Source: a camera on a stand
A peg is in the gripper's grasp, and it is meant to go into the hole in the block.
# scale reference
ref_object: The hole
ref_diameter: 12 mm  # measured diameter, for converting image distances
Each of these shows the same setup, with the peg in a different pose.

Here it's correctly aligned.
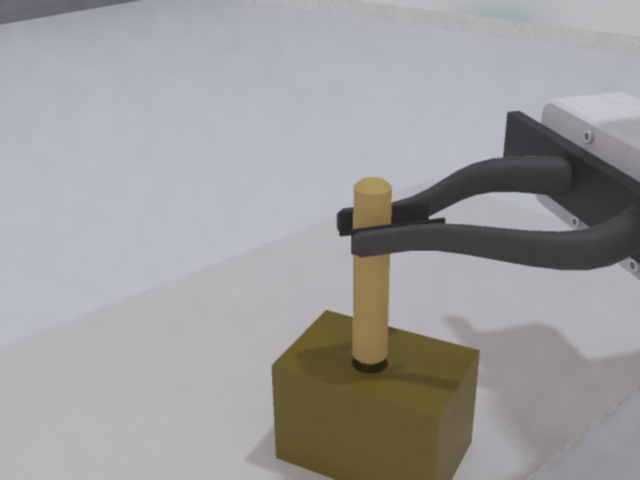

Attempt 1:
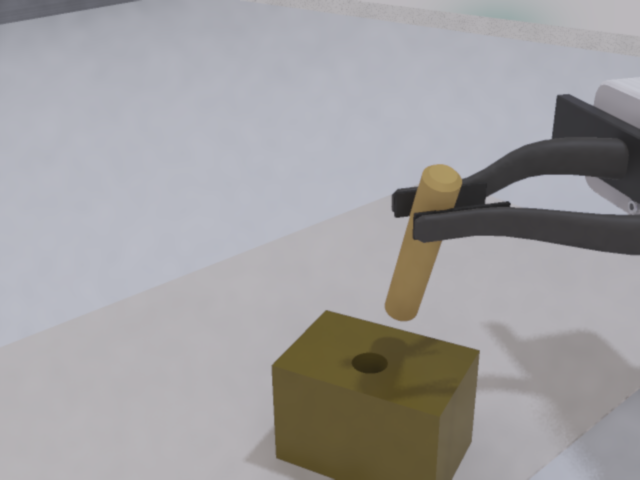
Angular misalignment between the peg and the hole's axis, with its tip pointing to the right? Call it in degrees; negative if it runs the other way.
-9
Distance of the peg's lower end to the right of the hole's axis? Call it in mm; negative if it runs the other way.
9.6
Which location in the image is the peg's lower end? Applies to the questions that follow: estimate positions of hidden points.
(400, 310)

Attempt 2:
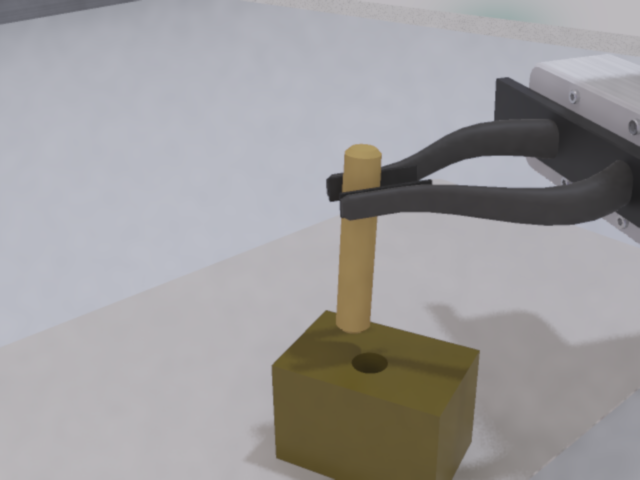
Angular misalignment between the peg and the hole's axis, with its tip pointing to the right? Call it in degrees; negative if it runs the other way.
-3
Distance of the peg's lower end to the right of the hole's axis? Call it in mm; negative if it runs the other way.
-5.7
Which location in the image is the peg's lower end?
(352, 327)

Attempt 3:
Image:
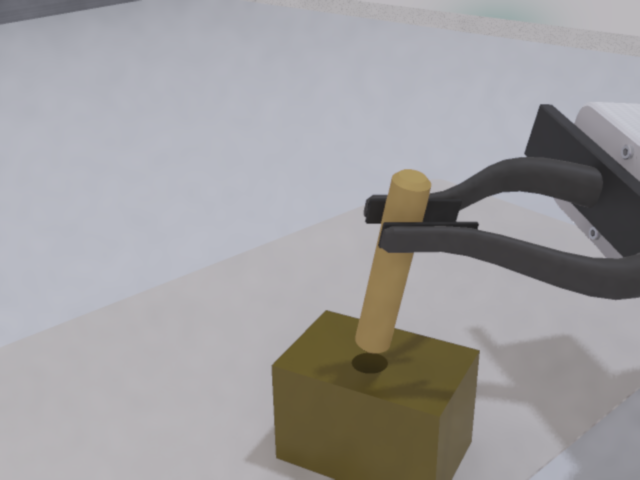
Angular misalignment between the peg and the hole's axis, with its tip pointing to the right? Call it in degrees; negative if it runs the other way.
-10
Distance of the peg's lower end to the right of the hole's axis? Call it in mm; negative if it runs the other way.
0.6
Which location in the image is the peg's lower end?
(371, 345)

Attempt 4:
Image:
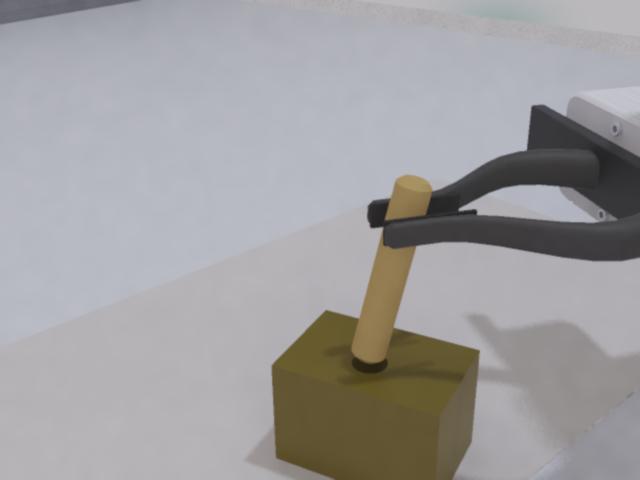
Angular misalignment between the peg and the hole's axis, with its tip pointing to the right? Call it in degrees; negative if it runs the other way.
-13
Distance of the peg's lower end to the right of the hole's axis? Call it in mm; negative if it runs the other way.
-0.9
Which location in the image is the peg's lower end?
(367, 356)

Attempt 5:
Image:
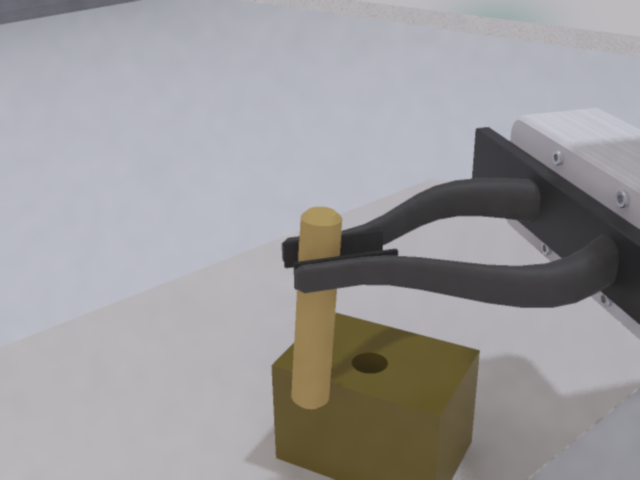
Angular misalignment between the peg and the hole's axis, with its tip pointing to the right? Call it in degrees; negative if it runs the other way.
-4
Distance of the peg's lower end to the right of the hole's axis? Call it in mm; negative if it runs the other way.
-18.9
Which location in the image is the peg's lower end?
(309, 401)

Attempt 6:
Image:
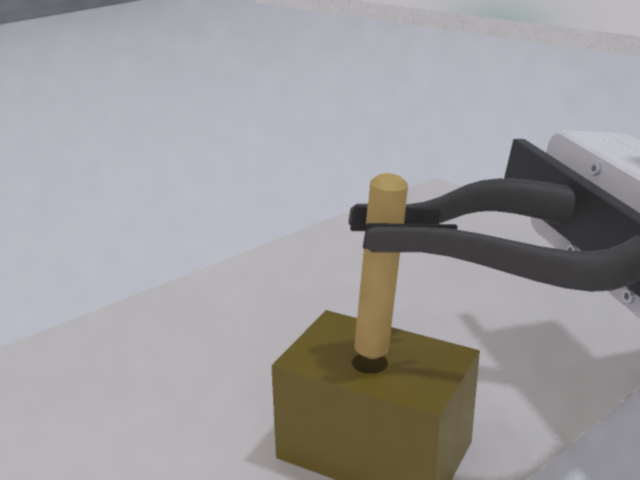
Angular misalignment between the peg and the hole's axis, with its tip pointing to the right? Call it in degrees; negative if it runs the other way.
-4
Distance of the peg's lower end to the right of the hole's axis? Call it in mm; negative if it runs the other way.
0.4
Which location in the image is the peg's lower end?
(371, 351)

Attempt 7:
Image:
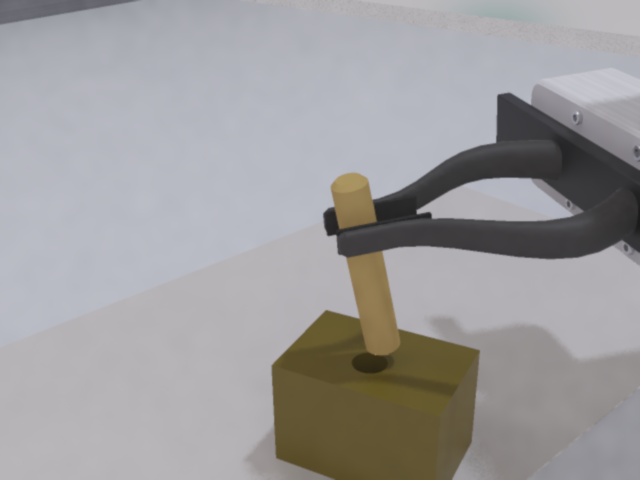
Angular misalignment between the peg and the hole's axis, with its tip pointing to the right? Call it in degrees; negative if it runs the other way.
11
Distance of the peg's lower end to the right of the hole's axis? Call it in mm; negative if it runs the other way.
4.5
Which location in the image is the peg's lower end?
(383, 348)
